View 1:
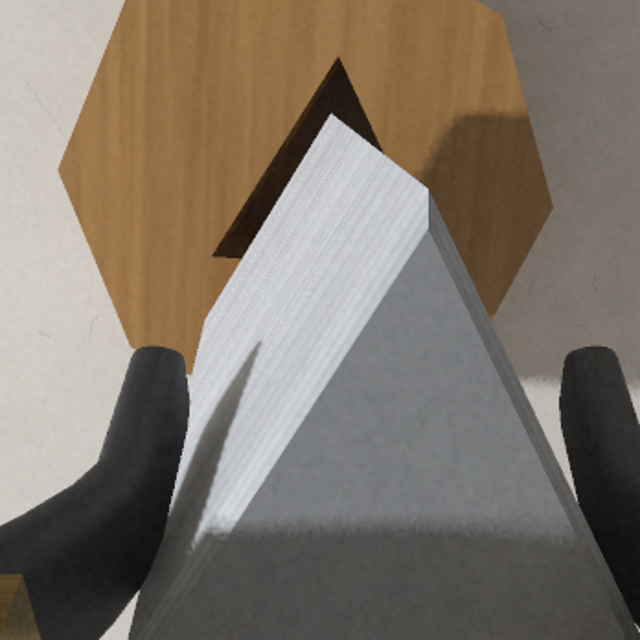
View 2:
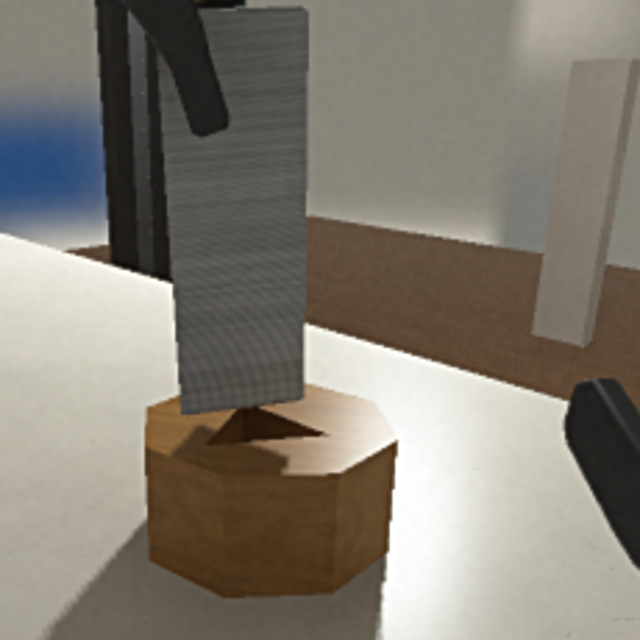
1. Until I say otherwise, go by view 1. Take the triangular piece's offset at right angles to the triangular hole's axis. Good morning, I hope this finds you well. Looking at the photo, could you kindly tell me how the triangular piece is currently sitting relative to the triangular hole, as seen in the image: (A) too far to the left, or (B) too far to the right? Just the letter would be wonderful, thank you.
A
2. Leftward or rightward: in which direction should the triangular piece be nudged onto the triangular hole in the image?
Rightward
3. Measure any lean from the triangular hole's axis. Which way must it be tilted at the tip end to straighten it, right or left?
right
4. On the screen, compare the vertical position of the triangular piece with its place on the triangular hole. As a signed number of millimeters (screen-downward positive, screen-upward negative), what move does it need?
-8.6 mm
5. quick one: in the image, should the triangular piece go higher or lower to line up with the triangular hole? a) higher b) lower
a
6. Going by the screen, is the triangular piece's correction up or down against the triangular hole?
The correction is up on the screen.
